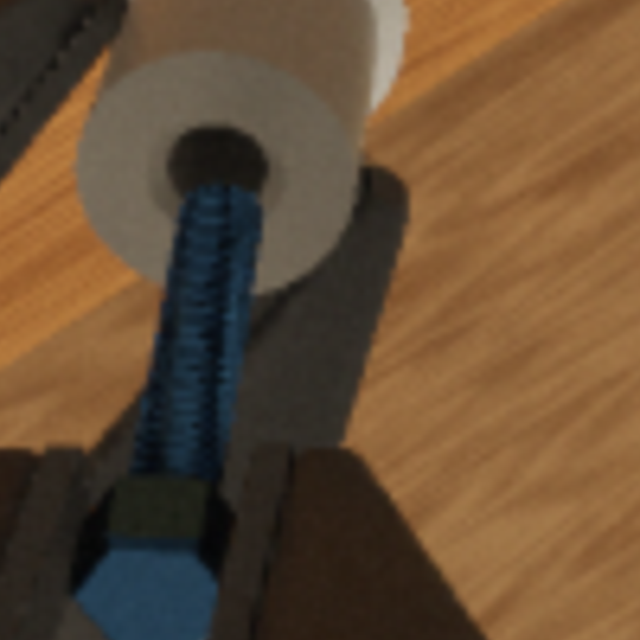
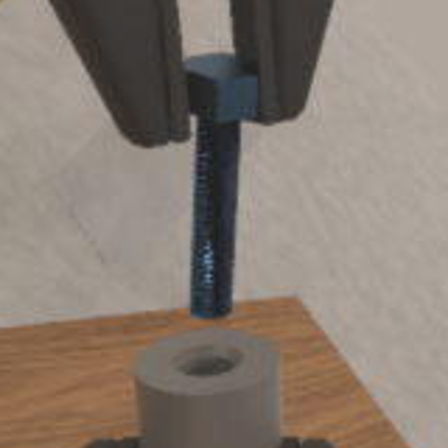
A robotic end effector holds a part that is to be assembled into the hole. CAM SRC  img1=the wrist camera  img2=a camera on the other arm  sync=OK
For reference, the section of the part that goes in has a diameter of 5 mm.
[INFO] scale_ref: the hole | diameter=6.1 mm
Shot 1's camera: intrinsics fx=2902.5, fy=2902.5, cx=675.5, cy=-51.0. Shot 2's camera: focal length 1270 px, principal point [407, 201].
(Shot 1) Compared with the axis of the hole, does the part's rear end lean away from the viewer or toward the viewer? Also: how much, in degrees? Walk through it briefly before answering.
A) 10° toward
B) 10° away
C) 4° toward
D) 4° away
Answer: Tip at [222, 212]
30 mm back along its center line: [154, 600]
If it were straight, that would be at [145, 518]
The difference has a component of 83.8 px away from the viewer
At about 16.76 px/mm, that's 83.8 / 16.76 = 5.0 mm
Its rear end leans asin(5.0 / 30) = 10° that way, so its tip points toward the viewer
Answer: B

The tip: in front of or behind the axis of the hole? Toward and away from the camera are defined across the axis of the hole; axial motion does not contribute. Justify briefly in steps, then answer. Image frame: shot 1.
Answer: Shot 1: tip at [222, 212], hole at [215, 176]
Shot 2: tip at [210, 310], hole at [207, 359]
Let g be the gap along the axis, d the offset away from shot 1's camera, and s the offset to the right in shot 1
s ≈ 0.9 mm
In shot 1 it looks 1.9 mm out along the axis: 0.5 g + 0.87 d = 1.9
In shot 2 it looks 5.6 mm out along the axis: 0.9 g - 0.43 d + 0.09 s = 5.6
Solving: g = 5.6 mm, d = -1.1 mm
Answer: in front

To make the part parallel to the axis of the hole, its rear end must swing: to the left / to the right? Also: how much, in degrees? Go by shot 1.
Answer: left, 3°

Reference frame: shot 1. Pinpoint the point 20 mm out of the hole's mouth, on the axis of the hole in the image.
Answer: [168, 357]

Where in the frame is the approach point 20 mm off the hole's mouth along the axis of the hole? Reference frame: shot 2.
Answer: [198, 195]

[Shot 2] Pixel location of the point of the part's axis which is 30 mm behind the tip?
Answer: [221, 65]

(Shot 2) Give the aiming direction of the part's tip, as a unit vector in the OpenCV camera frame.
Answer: [-0.11, 0.88, 0.46]

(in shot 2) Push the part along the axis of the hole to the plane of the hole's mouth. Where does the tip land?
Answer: [212, 354]

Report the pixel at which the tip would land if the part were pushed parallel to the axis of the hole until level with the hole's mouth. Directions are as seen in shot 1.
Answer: [234, 166]
